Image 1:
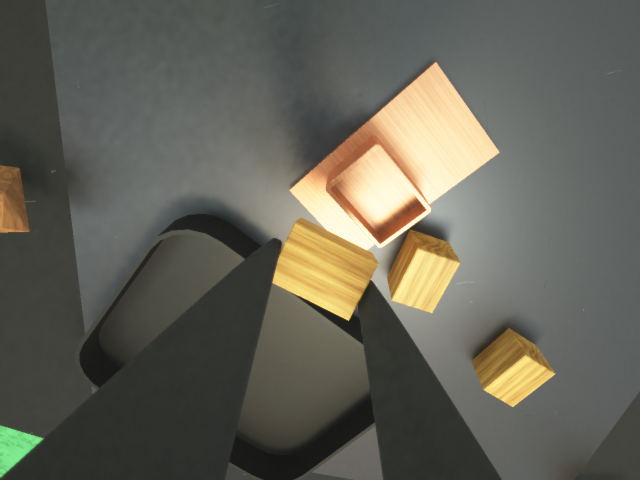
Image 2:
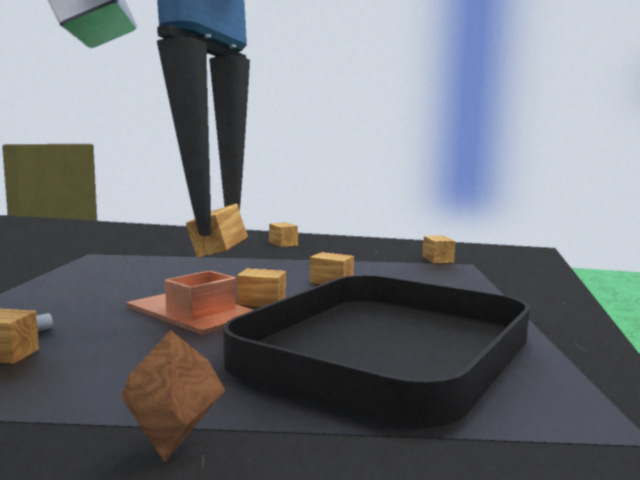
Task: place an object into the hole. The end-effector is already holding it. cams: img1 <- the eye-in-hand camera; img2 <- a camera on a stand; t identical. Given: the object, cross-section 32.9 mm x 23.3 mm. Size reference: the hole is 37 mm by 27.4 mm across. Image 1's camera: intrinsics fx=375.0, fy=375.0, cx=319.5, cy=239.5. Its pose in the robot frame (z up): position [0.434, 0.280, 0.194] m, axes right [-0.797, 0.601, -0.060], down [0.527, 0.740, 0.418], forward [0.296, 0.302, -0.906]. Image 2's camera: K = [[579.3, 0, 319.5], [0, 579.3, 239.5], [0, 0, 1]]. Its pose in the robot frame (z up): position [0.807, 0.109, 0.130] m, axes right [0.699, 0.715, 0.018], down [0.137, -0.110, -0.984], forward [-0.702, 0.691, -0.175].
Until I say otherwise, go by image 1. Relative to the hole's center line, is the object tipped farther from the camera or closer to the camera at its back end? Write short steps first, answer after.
If it were straight, the object would be seen about 28° from end-on
It's seen about 10° from end-on
Its back end leans 28 - 10 = 18° closer to the camera, so its leading end points farther from the camera
Answer: Closer
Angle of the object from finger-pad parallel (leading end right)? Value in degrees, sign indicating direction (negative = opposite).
8
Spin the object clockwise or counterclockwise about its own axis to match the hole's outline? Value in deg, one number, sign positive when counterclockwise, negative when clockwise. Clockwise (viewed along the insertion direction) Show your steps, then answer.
Across its leading end, its midline runs from (289, 242) to (358, 276)
Matched to the hole, that would run from (298, 230) to (348, 288)
So it's rolled about 23° counterclockwise
Answer: -23
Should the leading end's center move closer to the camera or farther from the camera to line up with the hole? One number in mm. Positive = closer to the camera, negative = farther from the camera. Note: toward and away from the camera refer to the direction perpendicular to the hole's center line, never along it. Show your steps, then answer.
Image 1: leading end at (324, 259), hole at (378, 199)
Image 2: leading end at (223, 247), hole at (200, 278)
Let g be the gap along the axis, d the offset away from image 1's camera, and s the offset to the right in image 1
s ≈ -25.2 mm
In image 1 it looks 18.3 mm out along the axis: 0.33 g + 0.92 d + 0.2 s = 18.3
In image 2 it looks 20.9 mm out along the axis: 0.97 g + 0.24 s = 20.9
Solving: g = 27.8 mm, d = 15.4 mm
Answer: 15.4
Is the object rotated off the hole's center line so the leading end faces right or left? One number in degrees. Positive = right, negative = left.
-3
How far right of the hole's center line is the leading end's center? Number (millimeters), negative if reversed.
-25.2
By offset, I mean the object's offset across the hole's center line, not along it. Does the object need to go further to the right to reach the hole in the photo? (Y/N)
Y
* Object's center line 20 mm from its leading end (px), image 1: (322, 269)
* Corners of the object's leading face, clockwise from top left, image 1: (301, 218), (370, 253), (345, 299), (278, 266)
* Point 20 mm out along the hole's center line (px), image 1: (382, 215)
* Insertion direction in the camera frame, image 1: [0.06, -0.42, 0.91]
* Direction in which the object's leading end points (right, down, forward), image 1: [0.04, -0.12, 0.99]
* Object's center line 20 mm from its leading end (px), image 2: (214, 219)
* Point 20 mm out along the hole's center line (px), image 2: (200, 251)
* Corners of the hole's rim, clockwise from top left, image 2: (167, 279), (208, 271), (232, 277), (191, 286)
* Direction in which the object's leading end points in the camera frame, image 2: [0.29, 0.94, 0.19]
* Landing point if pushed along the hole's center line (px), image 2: (223, 286)
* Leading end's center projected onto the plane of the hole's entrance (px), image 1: (326, 233)
